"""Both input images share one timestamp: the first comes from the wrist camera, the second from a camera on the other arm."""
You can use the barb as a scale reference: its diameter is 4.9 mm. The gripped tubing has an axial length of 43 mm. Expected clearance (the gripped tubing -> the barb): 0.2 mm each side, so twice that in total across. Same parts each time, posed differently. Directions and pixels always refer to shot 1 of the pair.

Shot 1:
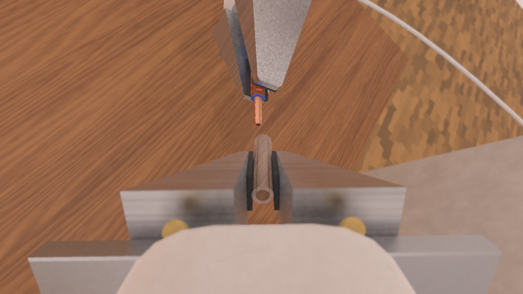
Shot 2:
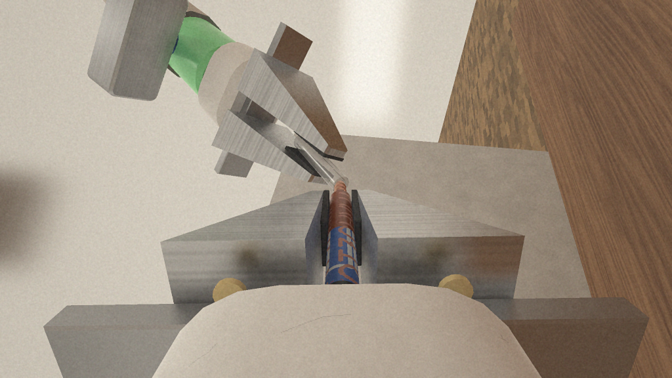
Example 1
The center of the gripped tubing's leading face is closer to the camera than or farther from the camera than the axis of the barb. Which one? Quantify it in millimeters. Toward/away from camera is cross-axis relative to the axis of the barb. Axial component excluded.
farther, 2 mm
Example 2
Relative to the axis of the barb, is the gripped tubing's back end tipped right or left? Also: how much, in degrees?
left, 1°
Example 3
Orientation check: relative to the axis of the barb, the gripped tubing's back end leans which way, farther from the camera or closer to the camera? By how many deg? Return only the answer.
closer, 35°
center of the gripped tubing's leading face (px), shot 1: [262, 141]
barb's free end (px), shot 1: [257, 124]
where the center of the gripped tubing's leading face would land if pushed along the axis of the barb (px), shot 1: [262, 126]
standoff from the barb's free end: 9 mm

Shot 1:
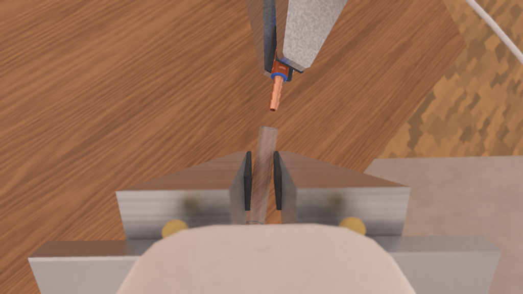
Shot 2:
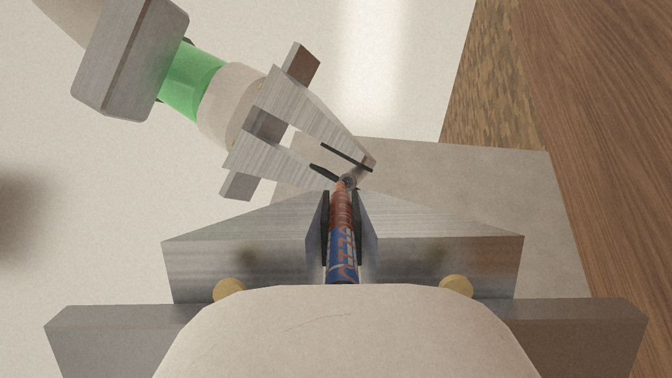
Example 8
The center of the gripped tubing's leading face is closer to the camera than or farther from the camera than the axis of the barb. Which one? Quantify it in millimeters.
farther, 3 mm
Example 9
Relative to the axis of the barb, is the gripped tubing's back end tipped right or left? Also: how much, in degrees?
right, 2°
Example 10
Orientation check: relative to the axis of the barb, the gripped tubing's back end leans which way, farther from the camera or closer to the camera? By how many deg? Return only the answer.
farther, 15°
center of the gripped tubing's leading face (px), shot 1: [269, 127]
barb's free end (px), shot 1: [272, 110]
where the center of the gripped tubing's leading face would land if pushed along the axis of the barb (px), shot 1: [271, 113]
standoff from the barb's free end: 7 mm

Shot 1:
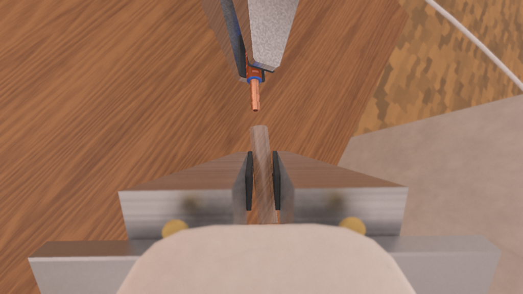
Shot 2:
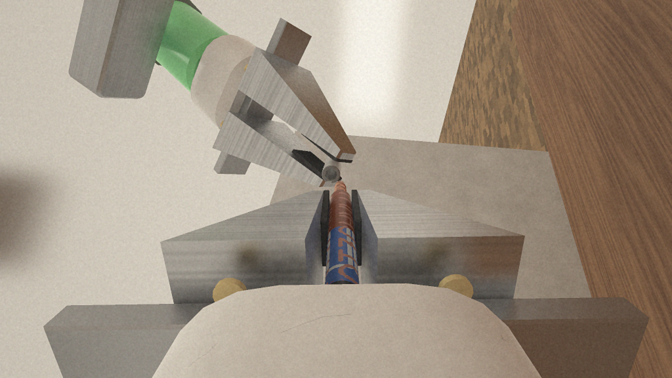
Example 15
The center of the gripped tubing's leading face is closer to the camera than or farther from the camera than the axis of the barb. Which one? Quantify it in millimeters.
closer, 4 mm
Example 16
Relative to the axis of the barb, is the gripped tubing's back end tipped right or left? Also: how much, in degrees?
right, 2°
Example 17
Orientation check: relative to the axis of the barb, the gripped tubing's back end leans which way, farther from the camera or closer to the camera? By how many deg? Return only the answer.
farther, 4°
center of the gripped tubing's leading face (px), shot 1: [258, 127]
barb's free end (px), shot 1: [255, 110]
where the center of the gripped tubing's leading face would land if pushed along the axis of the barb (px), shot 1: [257, 106]
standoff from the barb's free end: 11 mm

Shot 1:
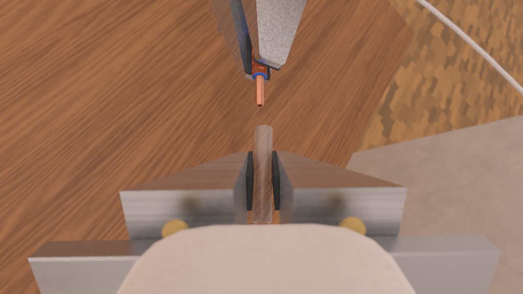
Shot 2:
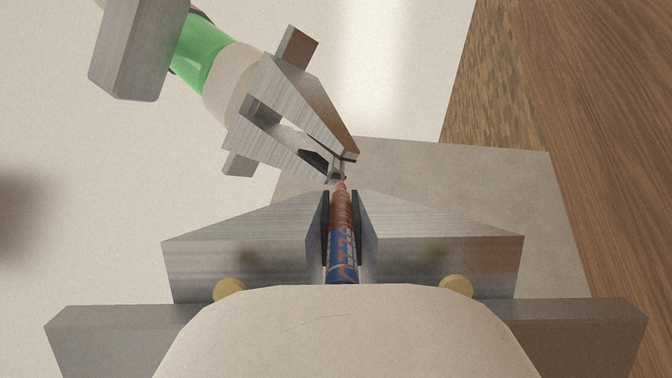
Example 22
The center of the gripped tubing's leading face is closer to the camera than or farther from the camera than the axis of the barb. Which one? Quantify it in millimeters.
closer, 1 mm
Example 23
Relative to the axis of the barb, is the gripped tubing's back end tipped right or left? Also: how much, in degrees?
left, 2°
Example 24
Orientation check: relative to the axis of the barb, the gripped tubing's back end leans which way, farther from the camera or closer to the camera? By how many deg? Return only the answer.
0°
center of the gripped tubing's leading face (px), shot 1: [263, 128]
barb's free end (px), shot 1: [259, 105]
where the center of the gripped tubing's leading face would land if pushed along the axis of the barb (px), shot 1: [263, 104]
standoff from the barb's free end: 13 mm
